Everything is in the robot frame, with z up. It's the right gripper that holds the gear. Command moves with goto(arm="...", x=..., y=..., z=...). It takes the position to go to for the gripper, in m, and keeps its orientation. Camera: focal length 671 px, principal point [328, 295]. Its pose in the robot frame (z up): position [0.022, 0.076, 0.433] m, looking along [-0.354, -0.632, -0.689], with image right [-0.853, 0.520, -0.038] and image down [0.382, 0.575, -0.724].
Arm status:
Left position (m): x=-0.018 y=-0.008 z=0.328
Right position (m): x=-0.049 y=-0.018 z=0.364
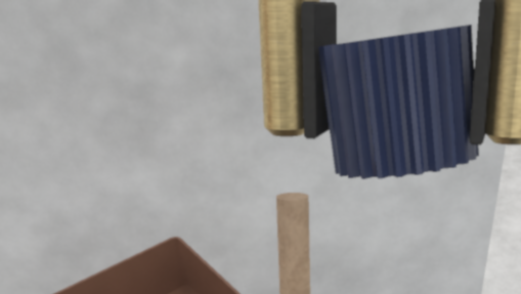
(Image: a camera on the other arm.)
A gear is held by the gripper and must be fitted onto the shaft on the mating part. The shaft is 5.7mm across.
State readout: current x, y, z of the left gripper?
x=-0.018 y=-0.008 z=0.328

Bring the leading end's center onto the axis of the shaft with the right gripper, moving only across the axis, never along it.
goto(arm="right", x=-0.021, y=-0.014, z=0.372)
